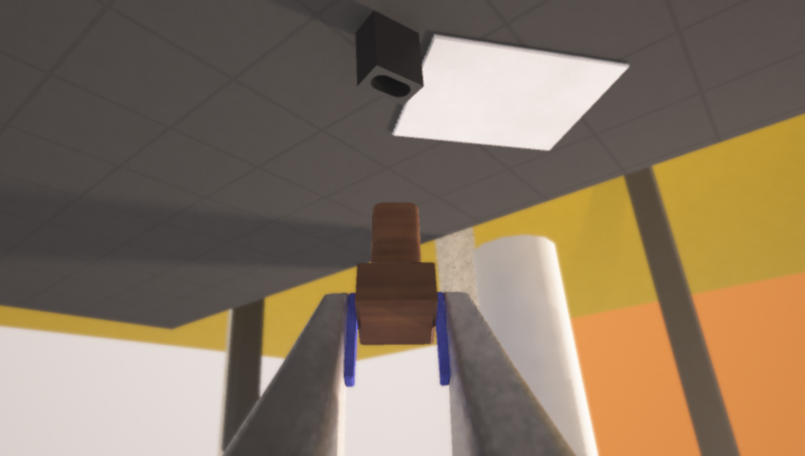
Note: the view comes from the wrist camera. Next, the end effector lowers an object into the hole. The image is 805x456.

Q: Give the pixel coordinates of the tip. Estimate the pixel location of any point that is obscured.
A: [395, 208]
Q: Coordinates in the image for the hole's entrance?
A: [390, 86]
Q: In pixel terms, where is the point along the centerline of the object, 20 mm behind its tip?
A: [395, 258]
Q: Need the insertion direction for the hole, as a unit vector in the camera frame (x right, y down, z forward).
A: [-0.06, -0.91, 0.40]
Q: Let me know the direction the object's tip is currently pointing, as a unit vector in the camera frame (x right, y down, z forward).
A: [-0.01, -0.73, 0.69]
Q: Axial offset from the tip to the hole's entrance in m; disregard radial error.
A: 0.0446 m
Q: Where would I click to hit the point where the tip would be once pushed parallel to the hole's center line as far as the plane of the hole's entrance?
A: [388, 90]
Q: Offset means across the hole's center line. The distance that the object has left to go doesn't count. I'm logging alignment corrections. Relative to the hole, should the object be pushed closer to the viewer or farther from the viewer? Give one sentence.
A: It should be pushed closer to the viewer.
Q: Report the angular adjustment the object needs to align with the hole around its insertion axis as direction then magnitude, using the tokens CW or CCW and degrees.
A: CW 35
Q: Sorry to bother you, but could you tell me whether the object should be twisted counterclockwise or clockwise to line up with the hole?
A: Clockwise
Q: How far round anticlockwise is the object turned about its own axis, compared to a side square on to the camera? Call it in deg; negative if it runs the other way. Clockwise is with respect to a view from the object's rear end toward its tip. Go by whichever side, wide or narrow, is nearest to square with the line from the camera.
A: 0
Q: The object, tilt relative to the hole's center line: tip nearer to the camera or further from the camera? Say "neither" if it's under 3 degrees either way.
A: Further
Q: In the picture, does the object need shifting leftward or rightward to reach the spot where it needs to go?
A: It needs shifting rightward.
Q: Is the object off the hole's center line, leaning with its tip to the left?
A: No
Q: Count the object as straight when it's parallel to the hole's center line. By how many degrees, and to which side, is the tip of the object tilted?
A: 2° to the right
